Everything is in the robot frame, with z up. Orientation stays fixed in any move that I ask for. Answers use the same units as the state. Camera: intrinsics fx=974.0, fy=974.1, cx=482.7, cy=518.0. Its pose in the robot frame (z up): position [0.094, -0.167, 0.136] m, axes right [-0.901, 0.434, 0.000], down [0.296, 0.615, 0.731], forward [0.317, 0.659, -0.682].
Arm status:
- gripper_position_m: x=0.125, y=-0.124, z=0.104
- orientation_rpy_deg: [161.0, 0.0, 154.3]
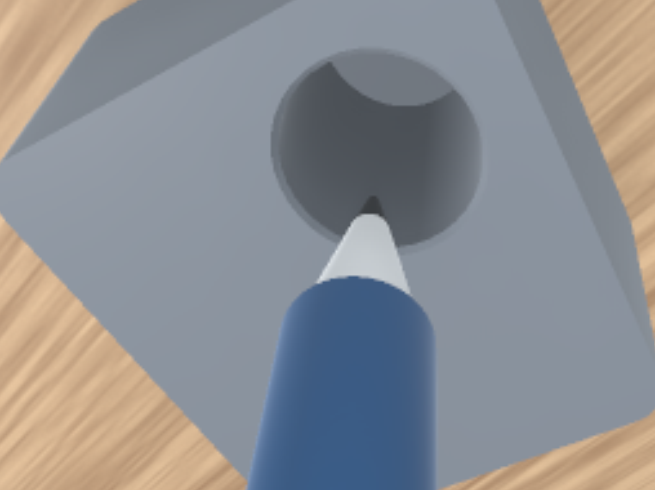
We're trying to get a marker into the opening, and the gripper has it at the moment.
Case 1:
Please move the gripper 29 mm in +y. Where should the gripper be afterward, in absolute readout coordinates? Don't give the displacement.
x=0.125, y=-0.095, z=0.104

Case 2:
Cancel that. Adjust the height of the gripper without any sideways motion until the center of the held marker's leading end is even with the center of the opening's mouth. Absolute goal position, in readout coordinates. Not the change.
x=0.125, y=-0.124, z=0.104

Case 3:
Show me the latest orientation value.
[161.0, 0.0, 154.3]
